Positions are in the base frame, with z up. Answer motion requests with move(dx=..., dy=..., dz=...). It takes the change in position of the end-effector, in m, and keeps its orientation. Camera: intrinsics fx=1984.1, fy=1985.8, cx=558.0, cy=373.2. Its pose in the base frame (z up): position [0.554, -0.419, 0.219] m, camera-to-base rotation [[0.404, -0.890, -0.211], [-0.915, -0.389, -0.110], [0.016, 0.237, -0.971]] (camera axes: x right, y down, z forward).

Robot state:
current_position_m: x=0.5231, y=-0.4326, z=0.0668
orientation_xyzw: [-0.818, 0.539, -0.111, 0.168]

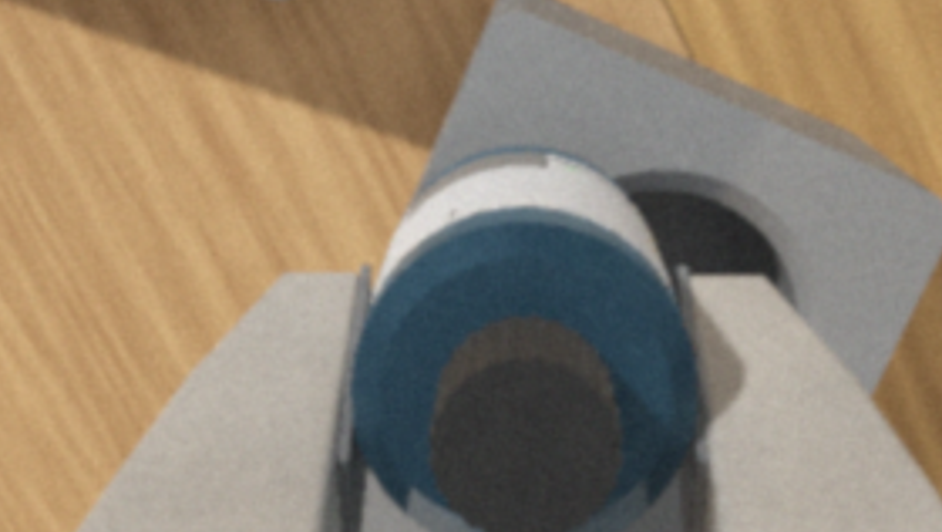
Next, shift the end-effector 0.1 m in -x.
move(dx=-0.1000, dy=0.0000, dz=0.0000)

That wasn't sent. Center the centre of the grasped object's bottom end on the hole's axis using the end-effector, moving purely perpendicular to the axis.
move(dx=0.0002, dy=-0.0135, dz=0.0000)
